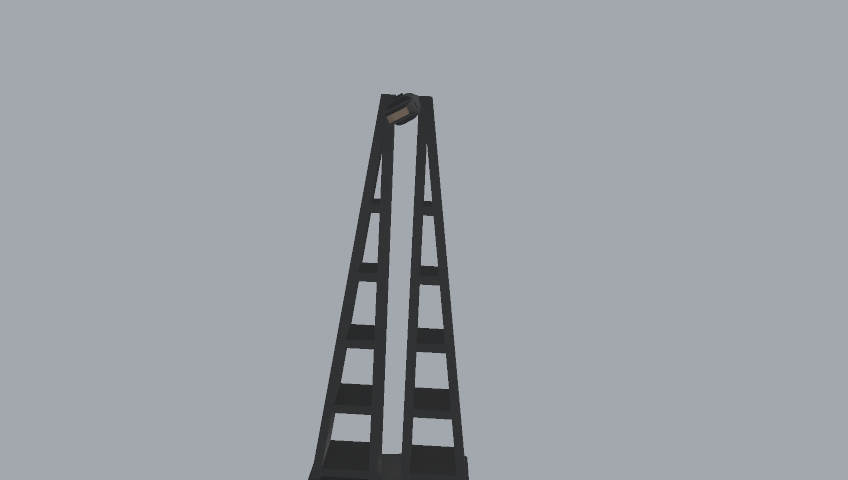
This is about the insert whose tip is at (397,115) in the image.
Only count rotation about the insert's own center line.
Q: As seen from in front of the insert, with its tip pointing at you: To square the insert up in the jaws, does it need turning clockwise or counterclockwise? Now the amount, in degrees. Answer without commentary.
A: Clockwise, 29.3°
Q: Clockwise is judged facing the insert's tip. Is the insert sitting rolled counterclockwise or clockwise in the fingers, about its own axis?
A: Counterclockwise
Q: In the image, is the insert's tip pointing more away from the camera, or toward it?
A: Toward
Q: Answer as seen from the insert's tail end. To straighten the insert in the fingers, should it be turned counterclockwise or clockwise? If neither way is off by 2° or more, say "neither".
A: Counterclockwise
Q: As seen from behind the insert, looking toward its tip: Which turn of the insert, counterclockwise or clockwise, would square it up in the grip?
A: Counterclockwise
